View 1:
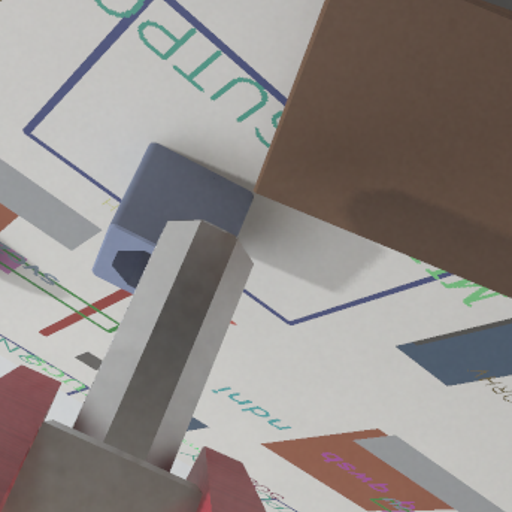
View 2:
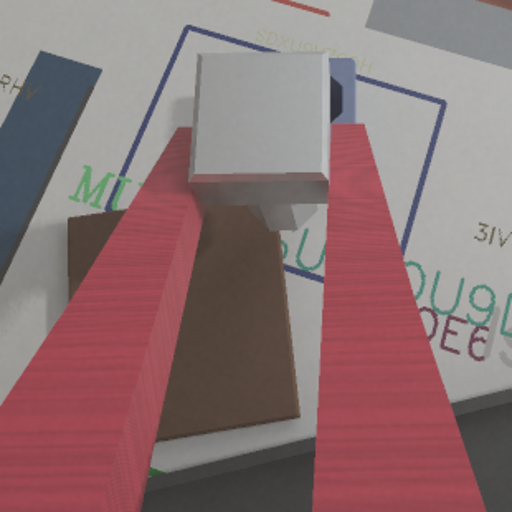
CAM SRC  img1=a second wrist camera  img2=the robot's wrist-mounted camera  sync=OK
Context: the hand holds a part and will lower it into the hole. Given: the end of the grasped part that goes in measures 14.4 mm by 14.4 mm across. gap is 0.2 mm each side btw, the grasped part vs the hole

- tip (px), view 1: [207, 247]
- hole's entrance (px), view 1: [151, 276]
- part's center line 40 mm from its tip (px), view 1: [105, 483]
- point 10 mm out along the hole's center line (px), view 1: [130, 322]
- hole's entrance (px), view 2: [310, 99]
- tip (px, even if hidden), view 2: [284, 197]
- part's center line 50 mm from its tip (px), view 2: [262, 121]
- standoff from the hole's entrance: 3.5 mm
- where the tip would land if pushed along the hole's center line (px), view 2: [285, 201]
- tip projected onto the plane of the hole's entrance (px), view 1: [215, 229]

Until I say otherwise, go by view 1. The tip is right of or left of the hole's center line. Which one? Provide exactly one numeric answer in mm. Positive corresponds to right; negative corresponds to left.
6.4

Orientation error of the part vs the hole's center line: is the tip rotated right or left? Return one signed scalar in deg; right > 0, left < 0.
0

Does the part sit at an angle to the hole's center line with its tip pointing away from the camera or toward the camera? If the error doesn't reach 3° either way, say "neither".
neither

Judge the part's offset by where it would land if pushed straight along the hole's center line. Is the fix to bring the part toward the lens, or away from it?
Away from the lens, 23.1 mm.

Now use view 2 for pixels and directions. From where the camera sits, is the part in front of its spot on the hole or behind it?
in front

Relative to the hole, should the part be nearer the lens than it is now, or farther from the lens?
Farther
